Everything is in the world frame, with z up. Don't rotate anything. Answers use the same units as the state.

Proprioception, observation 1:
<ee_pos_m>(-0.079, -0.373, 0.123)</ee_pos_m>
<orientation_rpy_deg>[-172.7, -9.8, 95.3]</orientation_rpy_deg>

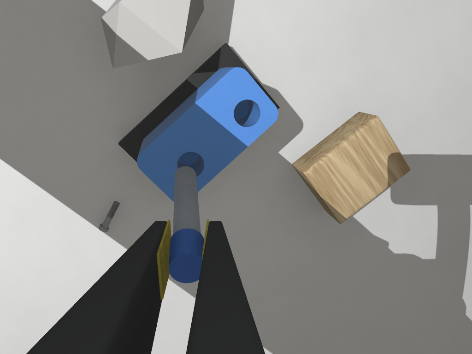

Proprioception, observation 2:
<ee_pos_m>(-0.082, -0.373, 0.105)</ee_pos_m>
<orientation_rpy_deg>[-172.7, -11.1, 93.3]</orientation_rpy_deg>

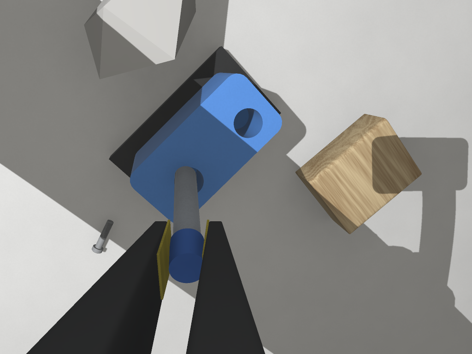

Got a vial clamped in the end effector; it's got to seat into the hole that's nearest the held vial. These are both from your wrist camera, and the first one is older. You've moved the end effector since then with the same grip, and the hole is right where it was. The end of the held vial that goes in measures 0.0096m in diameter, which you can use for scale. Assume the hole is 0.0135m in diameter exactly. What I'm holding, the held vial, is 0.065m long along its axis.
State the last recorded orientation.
[-172.7, -11.1, 93.3]

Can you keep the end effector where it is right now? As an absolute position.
(-0.082, -0.373, 0.105)
